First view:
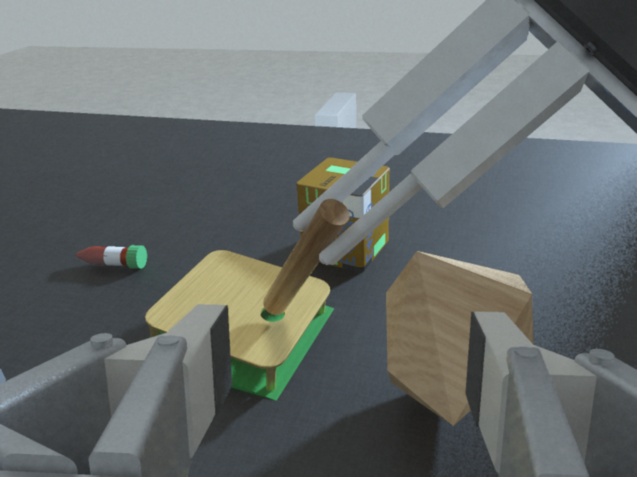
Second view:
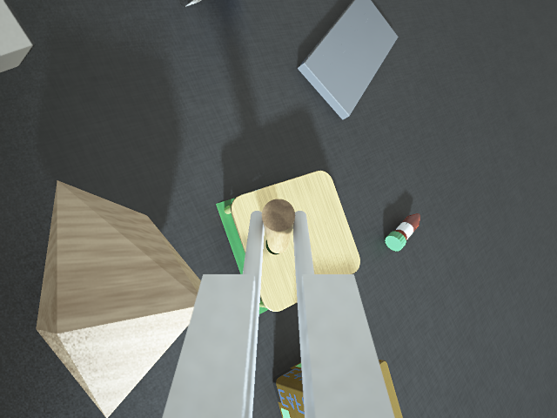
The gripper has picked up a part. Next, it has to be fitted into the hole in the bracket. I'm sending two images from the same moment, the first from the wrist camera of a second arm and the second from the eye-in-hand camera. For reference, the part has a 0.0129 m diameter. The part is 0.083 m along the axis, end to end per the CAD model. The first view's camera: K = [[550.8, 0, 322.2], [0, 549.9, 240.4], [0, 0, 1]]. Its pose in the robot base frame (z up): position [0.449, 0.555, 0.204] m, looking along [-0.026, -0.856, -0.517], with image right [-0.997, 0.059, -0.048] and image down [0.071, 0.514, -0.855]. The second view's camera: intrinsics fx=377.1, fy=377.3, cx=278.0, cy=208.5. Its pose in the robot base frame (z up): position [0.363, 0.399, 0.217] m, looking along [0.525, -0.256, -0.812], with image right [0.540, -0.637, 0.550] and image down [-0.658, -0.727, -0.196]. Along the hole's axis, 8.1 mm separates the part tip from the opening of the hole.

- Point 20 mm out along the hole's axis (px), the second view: (290, 241)
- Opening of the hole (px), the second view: (275, 244)
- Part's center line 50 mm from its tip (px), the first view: (307, 254)
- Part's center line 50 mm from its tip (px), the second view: (278, 229)
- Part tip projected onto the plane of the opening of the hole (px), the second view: (272, 243)
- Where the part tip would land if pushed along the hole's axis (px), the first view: (274, 315)
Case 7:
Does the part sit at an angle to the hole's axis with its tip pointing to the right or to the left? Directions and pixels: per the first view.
Left
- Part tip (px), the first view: (275, 303)
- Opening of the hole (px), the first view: (272, 313)
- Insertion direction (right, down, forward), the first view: [-0.07, 0.83, 0.56]
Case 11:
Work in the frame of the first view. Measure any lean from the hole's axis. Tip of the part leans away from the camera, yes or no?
Yes
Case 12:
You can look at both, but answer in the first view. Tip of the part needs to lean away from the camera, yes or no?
No
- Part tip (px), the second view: (278, 242)
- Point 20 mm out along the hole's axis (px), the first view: (273, 283)
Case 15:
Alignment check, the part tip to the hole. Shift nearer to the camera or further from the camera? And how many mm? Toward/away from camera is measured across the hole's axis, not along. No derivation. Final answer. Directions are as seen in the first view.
Further, 1.4 mm
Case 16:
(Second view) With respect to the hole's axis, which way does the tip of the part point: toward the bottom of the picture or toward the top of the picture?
Down
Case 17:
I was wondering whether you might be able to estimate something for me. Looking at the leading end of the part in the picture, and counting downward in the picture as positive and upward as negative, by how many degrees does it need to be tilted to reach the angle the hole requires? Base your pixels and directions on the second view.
-7°
